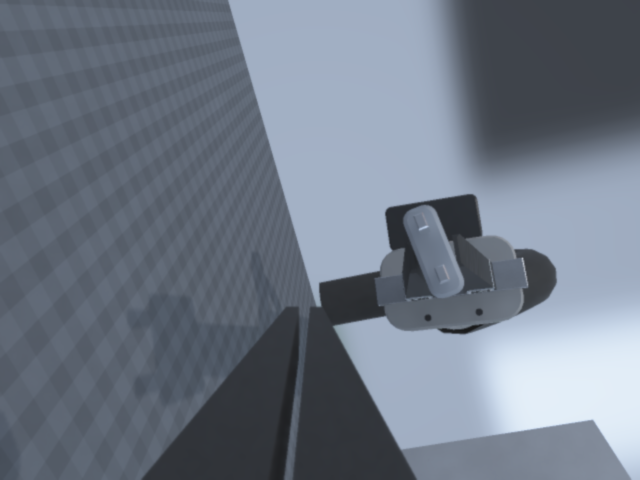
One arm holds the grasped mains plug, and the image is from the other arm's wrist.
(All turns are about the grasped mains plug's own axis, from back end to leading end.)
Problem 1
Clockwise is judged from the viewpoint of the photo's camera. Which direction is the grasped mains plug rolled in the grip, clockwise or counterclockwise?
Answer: Counterclockwise

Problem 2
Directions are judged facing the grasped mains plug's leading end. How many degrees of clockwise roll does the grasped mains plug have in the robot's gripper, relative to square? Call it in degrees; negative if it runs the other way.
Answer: -13
